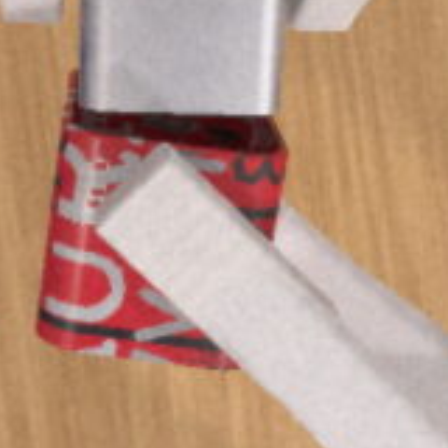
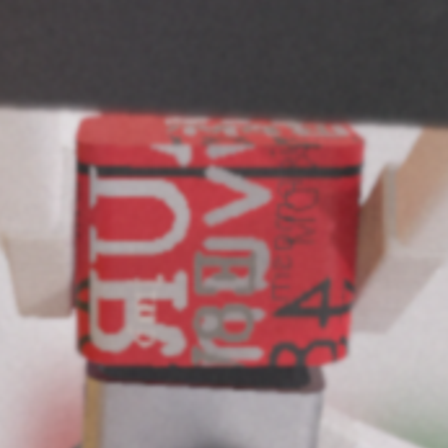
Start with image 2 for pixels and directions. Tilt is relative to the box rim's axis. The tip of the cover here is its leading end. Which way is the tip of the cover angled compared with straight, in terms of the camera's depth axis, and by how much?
Toward the camera, 6°
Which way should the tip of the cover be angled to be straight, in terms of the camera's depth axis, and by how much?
Away from the camera, 6°
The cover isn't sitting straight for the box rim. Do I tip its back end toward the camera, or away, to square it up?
Toward
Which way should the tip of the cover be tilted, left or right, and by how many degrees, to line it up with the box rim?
Left, 3 degrees
